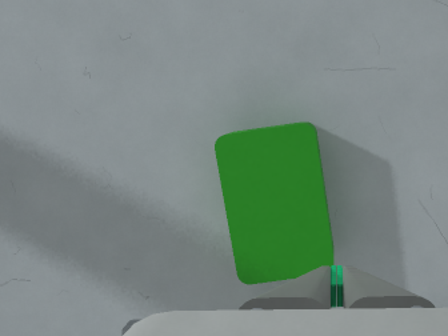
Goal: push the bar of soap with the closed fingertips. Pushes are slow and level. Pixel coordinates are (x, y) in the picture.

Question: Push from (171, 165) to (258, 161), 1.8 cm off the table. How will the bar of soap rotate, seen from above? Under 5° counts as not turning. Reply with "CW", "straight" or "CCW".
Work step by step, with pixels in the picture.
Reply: In the picture, it goes mostly right.
The center of mass is at (277, 201).
The push's line passes above the center of mass.
Pushing right, above the center of mass, turns it clockwise.
Answer: CW
